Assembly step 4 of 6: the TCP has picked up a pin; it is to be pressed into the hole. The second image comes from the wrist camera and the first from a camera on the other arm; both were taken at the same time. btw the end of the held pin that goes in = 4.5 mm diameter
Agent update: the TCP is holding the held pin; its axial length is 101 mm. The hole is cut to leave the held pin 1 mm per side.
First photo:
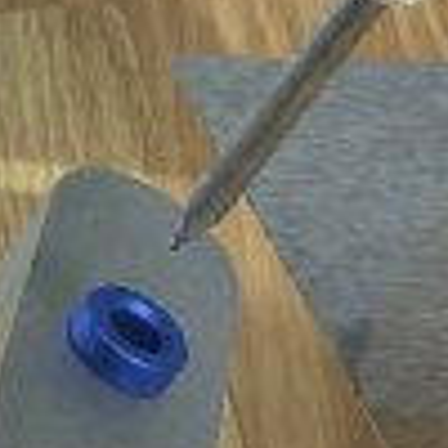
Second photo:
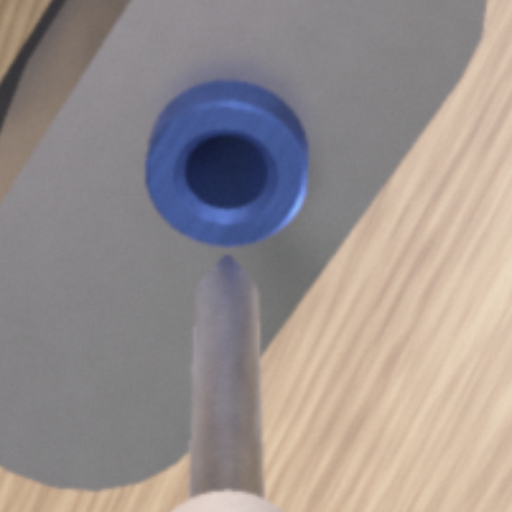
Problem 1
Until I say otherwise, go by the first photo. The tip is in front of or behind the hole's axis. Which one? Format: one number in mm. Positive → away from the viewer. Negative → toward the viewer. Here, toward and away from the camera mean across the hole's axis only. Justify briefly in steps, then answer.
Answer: The first photo: tip at [173, 249], hole at [139, 326]
The second photo: tip at [226, 258], hole at [225, 176]
Let g be the gap along the axis, d the offset away from the first photo's camera, and s the offset to the right in the first photo
s ≈ -2.0 mm
In the first photo it looks 8.5 mm out along the axis: 0.86 g + 0.51 d = 8.5
In the second photo it looks 0.9 mm across the axis (right is positive): -0.61 d - 0.79 s = 0.9
Solving: g = 9.2 mm, d = 1.1 mm
Final answer: 1.1

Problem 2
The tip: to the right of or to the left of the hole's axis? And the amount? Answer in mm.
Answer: Left, 2.0 mm

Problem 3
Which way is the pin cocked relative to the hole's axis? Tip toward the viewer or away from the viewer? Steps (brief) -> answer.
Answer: Tip at [173, 249]
30 mm back along its center line: [327, 47]
If it were straight, that would be at [333, 38]
The difference has a component of 9.4 px toward the viewer
At about 3.94 px/mm, that's 9.4 / 3.94 = 2.4 mm
Its back end leans asin(2.4 / 30) = 5° that way, so its tip points away from the viewer
Final answer: Away
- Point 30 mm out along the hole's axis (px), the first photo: [296, 121]
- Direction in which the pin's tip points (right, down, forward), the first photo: [-0.54, 0.68, 0.51]
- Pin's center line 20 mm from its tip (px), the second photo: [226, 386]
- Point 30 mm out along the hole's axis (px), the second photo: [200, 378]
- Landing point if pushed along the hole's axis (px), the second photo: [233, 203]
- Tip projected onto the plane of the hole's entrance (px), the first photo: [127, 309]

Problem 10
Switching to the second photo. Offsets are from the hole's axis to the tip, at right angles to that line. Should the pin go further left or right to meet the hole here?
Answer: left

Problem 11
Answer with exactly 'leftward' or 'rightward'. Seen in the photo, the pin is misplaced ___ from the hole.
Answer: rightward
